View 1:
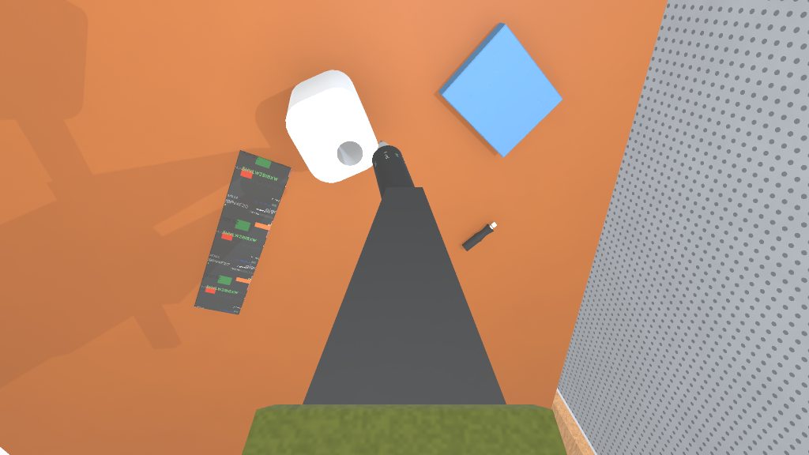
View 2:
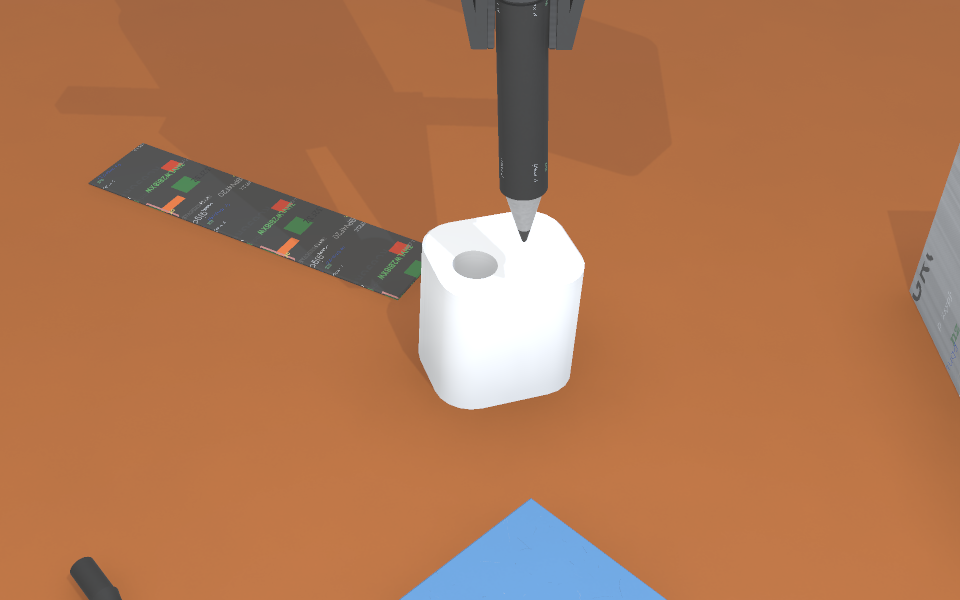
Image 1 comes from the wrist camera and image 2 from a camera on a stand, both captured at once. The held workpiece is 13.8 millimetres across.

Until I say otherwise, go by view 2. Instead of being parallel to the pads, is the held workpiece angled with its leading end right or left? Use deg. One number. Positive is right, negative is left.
2

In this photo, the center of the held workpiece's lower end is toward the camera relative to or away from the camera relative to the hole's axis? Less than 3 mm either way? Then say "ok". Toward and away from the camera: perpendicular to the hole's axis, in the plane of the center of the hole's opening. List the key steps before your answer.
View 2: leading end at (524, 240), hole at (475, 264)
View 1: leading end at (381, 141), hole at (350, 153)
Let g be the gap along the axis, d the offset away from view 2's camera, and s the offset to the right in view 2
s ≈ 14.2 mm
In view 2 it looks 8.0 mm out along the axis: 0.79 g + 0.62 d - 0.01 s = 8.0
In view 1 it looks 16.0 mm across the axis (right is positive): -0.99 d + 0.17 s = 16.0
Solving: g = 21.1 mm, d = -13.7 mm
So: toward

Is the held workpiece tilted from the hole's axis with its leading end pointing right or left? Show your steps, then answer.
Leading end at (524, 240)
50 mm back along its center line: (522, 91)
If it were straight, that would be at (538, 92)
The difference has a component of 15.6 px left
At about 3.72 px/mm, that's 15.6 / 3.72 = 4.2 mm
Its tail end leans asin(4.2 / 50) = 5° that way, so its leading end points right
So: right
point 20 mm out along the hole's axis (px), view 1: (353, 168)
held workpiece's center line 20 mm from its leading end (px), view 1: (387, 160)
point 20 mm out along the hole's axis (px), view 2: (478, 212)
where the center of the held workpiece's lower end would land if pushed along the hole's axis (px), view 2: (518, 296)
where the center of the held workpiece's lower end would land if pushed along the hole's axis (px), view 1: (375, 127)

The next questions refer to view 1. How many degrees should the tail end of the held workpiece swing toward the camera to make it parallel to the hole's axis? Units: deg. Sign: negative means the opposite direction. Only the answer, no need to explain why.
5

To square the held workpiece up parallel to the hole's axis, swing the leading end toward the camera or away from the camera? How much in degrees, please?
5° away
